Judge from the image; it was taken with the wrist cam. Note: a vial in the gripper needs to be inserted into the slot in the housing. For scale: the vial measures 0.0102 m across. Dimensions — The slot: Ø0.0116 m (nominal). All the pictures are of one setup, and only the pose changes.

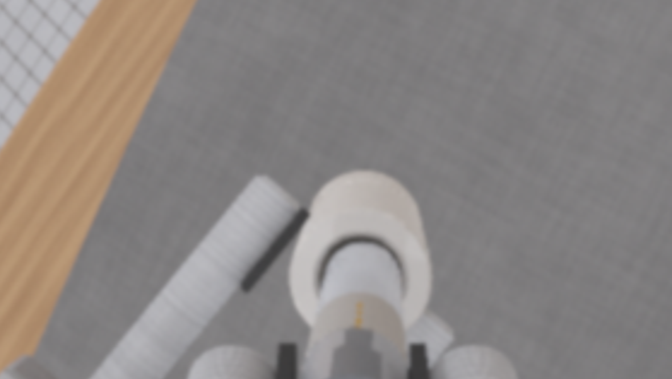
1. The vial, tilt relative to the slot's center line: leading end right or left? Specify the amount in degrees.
0°

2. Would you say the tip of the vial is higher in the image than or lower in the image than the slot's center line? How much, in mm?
0.1 mm higher

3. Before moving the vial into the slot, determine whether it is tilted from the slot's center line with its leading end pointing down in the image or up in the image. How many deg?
0°

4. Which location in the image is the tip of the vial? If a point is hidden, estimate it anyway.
[363, 278]

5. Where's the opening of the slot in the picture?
[360, 278]

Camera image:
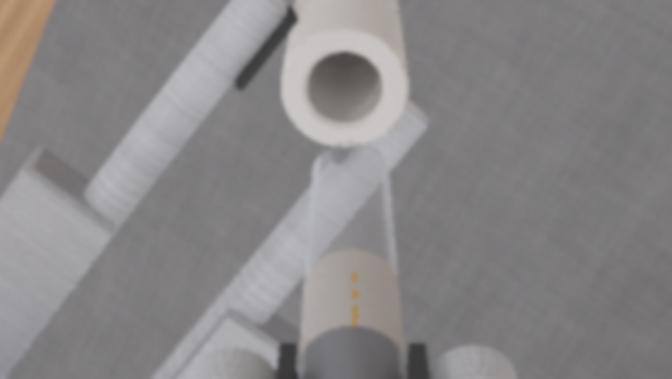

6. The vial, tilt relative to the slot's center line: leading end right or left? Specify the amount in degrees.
0°

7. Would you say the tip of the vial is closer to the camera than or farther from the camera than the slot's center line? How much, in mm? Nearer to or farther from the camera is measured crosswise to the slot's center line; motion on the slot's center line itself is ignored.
2.7 mm farther

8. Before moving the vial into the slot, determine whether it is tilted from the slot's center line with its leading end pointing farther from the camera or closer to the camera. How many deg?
0°

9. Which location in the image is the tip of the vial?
[350, 174]

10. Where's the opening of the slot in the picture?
[344, 89]
